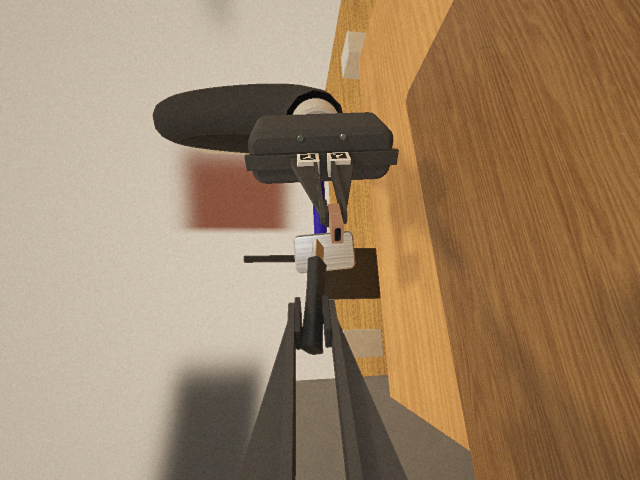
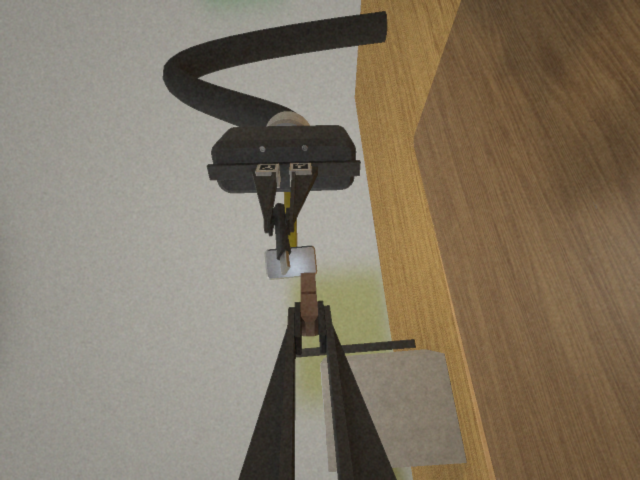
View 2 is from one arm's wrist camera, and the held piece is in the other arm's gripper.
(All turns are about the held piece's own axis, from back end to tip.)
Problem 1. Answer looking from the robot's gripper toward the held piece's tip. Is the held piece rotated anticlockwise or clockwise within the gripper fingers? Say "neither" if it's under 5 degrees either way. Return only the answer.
Anticlockwise
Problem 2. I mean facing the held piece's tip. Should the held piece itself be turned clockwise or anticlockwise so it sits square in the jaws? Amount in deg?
28 degrees anticlockwise
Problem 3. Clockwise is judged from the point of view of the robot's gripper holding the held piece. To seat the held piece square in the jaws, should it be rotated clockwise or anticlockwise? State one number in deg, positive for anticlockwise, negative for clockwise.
-28
